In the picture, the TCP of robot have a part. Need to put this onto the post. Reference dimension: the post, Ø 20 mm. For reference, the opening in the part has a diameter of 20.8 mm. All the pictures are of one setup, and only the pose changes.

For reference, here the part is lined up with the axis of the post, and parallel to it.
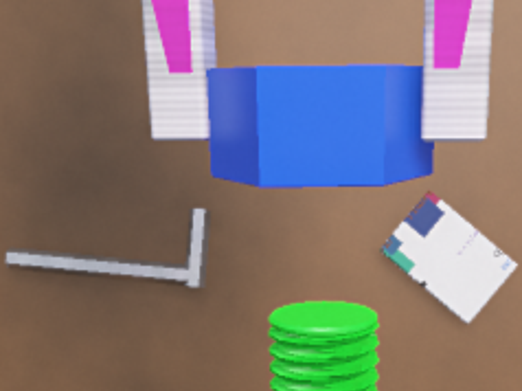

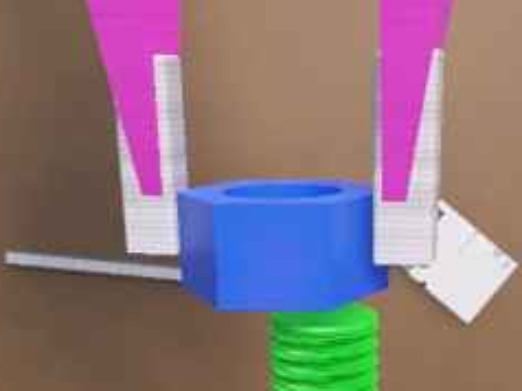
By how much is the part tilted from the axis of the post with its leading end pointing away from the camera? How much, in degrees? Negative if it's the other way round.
0.0

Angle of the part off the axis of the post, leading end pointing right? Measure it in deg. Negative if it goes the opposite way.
0.0

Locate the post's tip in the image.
(323, 313)

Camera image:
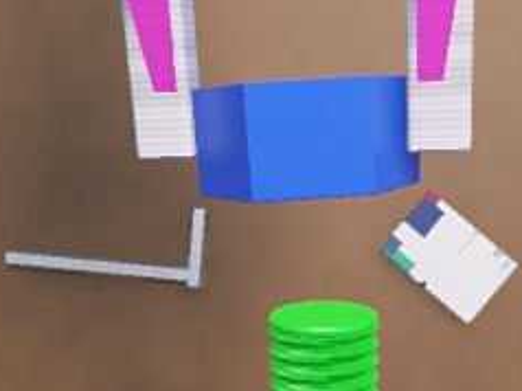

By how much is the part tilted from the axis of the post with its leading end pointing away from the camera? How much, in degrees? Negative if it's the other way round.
-1.6

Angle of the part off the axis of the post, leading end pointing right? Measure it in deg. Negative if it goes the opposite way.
2.7

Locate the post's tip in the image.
(323, 313)

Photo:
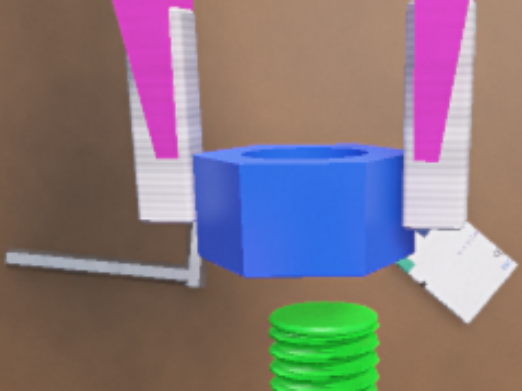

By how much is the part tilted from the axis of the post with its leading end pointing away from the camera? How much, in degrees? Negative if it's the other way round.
0.9

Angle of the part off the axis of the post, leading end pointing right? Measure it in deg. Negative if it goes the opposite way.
0.1

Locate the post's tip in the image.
(323, 313)

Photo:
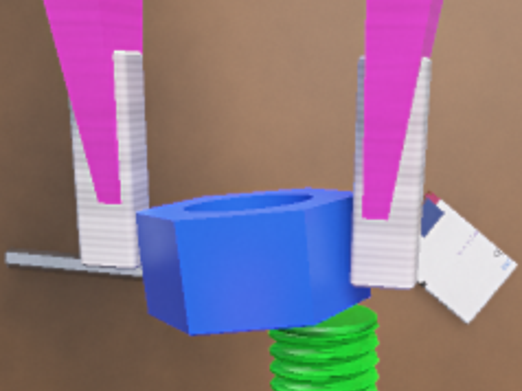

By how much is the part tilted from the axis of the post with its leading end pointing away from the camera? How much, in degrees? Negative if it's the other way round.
-1.4

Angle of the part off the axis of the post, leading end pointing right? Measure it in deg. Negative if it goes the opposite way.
4.1

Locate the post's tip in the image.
(323, 313)

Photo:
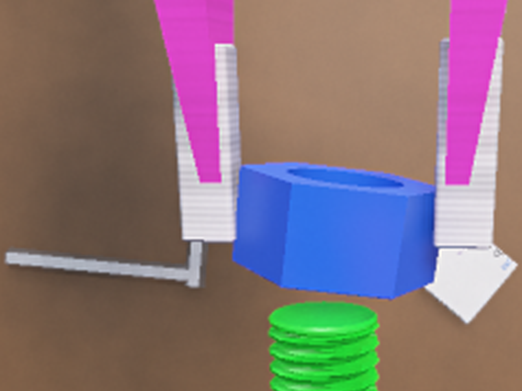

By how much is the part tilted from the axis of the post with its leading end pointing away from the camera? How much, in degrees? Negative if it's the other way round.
0.4

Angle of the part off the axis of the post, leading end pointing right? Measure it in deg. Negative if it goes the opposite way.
-7.2

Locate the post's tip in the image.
(323, 313)

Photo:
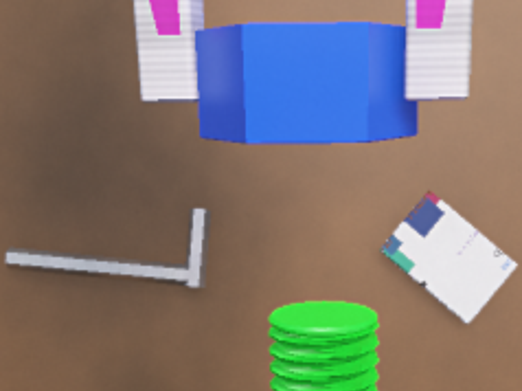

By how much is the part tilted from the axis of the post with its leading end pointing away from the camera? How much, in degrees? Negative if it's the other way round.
0.0

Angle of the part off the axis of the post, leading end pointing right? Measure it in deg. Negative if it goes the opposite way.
0.0

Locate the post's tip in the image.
(323, 313)

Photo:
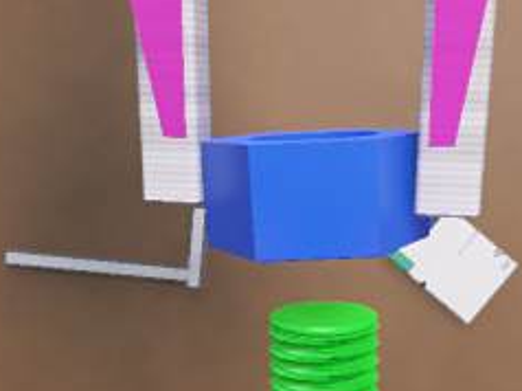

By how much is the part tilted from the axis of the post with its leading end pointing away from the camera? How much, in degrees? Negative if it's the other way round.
-0.4

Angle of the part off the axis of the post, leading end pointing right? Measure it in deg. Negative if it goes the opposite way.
1.8

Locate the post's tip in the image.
(323, 313)
